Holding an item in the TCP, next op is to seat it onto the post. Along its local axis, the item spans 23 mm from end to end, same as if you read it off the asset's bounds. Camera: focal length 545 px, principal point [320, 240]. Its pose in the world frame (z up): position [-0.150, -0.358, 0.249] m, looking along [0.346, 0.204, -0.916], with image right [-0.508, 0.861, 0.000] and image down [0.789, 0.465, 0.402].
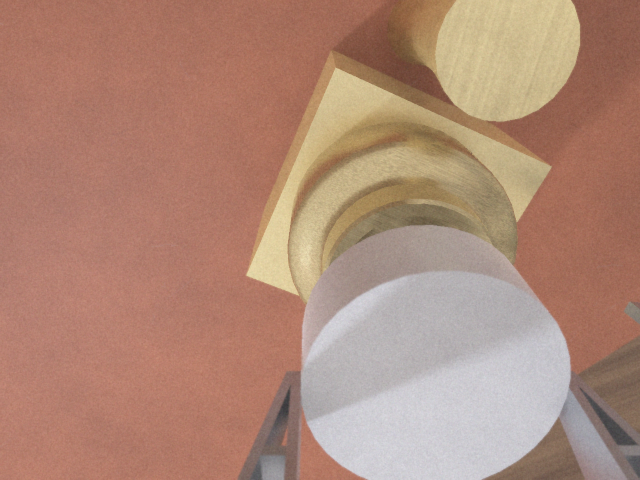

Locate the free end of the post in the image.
[412, 285]
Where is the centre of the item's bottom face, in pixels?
[415, 329]
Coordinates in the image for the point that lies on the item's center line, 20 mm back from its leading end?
[432, 382]
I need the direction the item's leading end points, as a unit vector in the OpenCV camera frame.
[-0.01, -0.40, 0.92]
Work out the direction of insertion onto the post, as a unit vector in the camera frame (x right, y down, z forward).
[0.00, -0.40, 0.92]
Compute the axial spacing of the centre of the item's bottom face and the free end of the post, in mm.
22.0 mm
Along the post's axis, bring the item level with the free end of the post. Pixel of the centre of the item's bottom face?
[402, 285]
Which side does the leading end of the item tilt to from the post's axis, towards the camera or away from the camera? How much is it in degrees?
0°
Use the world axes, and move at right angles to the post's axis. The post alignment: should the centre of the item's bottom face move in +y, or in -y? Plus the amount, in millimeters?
+y, 2.3 mm
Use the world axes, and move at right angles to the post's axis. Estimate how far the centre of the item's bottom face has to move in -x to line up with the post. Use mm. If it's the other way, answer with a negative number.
1.5
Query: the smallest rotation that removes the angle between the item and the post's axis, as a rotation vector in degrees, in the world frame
[0, 1, 0]
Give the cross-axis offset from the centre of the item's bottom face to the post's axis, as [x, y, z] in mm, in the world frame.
[-1.5, 2.3, 0.0]
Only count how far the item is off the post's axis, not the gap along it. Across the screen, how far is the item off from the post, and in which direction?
2.6 mm to the left
